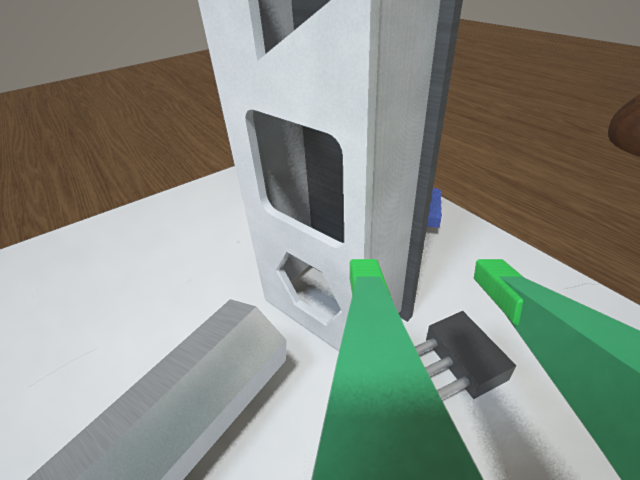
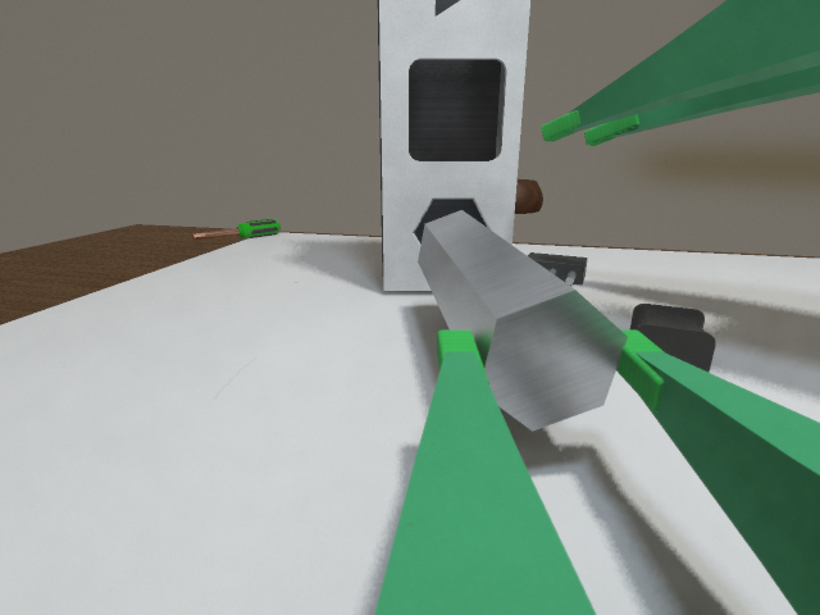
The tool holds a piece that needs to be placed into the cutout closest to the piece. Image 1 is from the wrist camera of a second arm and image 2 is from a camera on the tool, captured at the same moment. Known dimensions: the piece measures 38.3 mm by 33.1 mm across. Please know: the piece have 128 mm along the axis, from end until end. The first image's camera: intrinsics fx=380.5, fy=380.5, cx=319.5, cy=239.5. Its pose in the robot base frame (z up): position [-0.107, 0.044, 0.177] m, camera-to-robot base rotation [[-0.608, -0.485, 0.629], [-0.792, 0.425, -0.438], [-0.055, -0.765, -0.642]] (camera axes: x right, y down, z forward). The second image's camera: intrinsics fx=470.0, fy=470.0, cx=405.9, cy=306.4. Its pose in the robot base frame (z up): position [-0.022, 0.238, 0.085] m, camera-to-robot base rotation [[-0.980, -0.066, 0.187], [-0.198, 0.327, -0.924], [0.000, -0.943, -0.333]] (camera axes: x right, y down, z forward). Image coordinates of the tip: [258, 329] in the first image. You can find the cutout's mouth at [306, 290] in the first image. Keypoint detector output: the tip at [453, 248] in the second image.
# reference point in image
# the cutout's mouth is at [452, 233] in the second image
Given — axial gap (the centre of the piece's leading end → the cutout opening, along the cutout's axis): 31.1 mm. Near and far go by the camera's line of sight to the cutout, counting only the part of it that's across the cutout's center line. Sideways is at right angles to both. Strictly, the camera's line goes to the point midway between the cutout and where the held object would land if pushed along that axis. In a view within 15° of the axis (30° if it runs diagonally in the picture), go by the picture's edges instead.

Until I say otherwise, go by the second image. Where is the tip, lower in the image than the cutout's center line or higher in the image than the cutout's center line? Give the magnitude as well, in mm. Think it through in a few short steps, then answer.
Tip at [453, 248], cutout at [452, 233]
Gap along the axis ≈ 31.1 mm
Pushed straight in, it lands at [448, 236]
Its miss has a component of 2.8 px down in the image
Scale that way ≈ 1.78 px/mm
Offset = 2.8 / 1.78 = 1.6 mm
=> Lower, 1.6 mm
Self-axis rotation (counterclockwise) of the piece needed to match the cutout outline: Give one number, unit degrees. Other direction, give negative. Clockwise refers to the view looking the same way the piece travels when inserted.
-20
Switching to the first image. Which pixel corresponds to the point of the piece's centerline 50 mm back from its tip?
[168, 420]
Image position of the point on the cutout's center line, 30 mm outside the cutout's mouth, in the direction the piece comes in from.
[262, 328]
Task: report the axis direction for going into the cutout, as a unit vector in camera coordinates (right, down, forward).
[0.66, -0.51, 0.55]
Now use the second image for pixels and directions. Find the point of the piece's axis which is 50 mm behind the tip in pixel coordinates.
[477, 275]
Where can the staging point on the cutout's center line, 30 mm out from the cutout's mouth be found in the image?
[457, 244]
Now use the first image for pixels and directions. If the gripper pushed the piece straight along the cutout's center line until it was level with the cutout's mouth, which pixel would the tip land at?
[304, 290]
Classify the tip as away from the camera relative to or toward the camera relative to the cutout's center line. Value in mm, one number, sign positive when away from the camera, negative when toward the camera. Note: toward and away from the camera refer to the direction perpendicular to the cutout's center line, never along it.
+2.5
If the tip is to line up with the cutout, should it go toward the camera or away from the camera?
Toward
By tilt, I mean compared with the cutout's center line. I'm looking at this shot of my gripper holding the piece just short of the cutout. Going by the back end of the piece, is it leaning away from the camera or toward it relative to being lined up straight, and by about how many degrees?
Toward the camera, 3°
